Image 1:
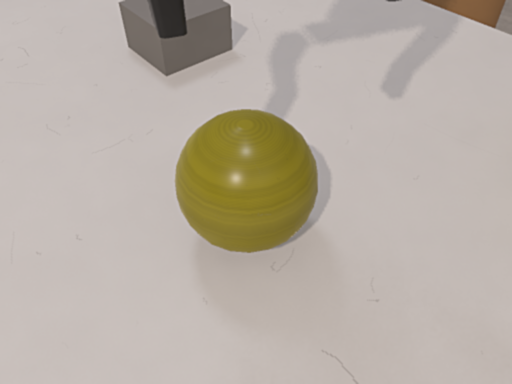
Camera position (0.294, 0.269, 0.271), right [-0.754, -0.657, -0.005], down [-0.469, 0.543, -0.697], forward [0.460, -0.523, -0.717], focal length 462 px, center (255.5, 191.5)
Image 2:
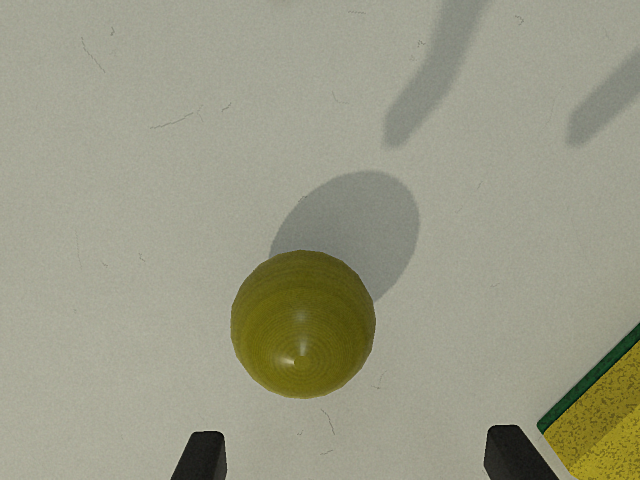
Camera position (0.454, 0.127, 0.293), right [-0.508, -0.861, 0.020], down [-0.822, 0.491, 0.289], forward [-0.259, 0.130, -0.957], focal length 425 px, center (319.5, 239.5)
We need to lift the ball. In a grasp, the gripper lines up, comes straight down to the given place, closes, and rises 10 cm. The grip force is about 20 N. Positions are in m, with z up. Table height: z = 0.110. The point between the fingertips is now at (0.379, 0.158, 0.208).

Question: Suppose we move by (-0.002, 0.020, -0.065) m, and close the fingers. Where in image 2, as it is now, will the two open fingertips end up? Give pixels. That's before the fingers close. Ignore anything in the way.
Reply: (218, 354) and (379, 351)

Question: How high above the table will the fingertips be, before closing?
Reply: 0.033 m

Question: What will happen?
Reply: It's held firmly, and lifts cleanly.
